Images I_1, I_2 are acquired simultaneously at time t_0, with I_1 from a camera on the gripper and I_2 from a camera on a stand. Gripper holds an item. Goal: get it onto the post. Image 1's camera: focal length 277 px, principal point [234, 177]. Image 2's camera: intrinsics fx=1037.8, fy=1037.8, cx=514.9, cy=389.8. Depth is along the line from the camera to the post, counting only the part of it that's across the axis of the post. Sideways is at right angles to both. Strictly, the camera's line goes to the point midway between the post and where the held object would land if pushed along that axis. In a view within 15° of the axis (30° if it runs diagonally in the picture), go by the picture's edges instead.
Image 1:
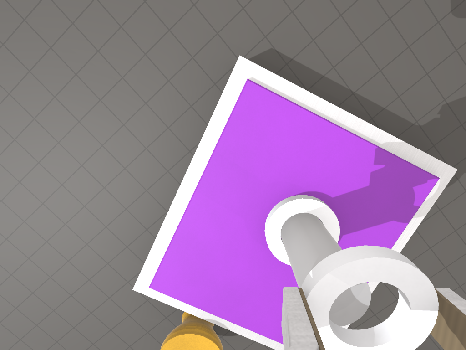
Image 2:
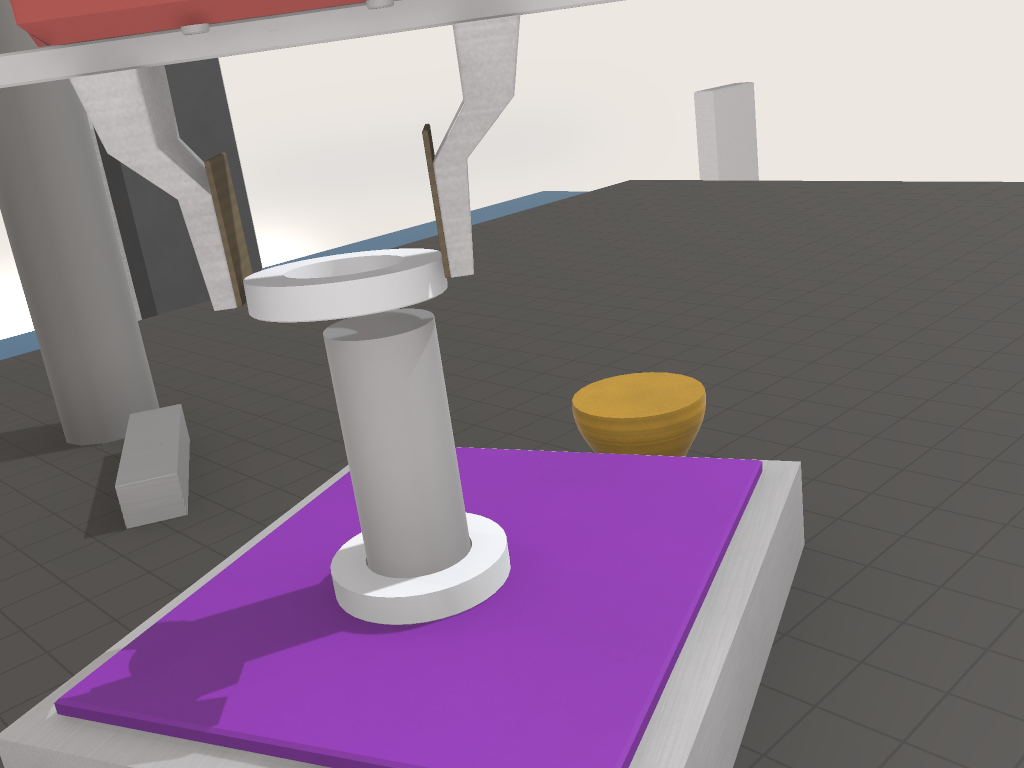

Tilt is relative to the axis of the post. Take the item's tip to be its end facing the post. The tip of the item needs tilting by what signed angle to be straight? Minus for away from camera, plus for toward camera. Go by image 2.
-3°

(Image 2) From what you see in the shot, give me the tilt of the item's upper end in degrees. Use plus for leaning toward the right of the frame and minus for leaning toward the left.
2°

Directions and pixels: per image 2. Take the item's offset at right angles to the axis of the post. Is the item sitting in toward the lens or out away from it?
in

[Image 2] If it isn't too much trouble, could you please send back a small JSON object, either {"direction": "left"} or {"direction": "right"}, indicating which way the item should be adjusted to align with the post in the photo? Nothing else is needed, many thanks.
{"direction": "right"}

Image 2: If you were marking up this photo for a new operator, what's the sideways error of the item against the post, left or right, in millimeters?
Left, 5 mm

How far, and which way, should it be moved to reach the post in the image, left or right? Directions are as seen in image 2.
5 mm right
